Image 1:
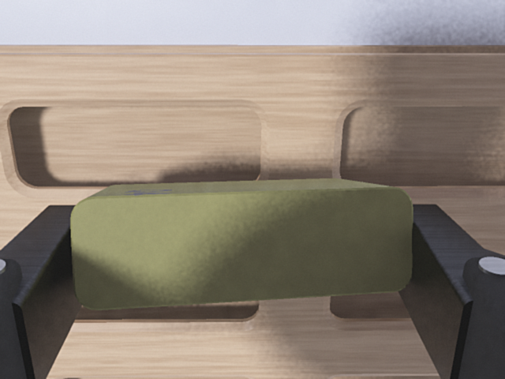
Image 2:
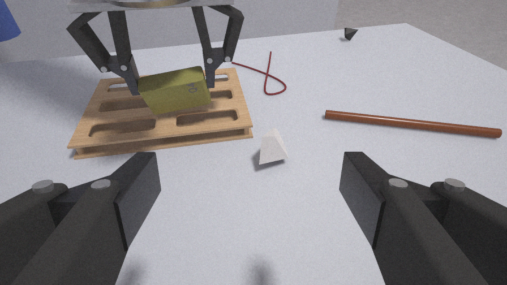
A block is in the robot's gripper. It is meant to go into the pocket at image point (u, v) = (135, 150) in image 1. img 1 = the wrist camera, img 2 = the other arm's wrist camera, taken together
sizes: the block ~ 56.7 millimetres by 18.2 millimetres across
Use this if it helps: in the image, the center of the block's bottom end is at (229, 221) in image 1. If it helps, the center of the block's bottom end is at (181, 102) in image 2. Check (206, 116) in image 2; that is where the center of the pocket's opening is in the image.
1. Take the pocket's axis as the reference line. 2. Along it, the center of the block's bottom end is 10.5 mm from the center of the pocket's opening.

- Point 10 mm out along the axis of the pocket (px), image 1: (126, 165)
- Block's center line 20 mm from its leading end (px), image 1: (240, 234)
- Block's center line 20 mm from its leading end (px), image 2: (175, 88)
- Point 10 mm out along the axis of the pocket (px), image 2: (205, 107)
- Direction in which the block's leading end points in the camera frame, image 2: [0.07, 0.48, 0.87]
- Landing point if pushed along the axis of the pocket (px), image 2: (183, 111)
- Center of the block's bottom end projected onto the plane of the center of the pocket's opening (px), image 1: (230, 202)
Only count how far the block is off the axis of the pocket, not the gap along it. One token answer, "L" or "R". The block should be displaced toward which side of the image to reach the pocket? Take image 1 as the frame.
L
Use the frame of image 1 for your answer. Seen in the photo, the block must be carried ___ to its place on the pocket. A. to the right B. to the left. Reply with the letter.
B
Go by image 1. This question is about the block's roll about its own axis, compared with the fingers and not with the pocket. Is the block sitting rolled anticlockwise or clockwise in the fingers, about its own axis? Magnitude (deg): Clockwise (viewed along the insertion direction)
Anticlockwise, 1 deg
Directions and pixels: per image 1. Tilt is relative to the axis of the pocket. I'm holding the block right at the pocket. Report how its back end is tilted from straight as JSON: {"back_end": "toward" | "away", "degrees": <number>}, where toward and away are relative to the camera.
{"back_end": "toward", "degrees": 20}
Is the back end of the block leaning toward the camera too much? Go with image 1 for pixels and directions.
Yes
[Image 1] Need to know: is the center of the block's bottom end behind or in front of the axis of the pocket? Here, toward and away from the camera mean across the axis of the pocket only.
Behind
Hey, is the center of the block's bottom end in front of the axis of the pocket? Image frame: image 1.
No
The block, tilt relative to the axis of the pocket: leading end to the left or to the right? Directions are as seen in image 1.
Left
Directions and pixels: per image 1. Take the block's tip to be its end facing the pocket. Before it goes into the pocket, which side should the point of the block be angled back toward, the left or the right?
It should be angled back toward the right.
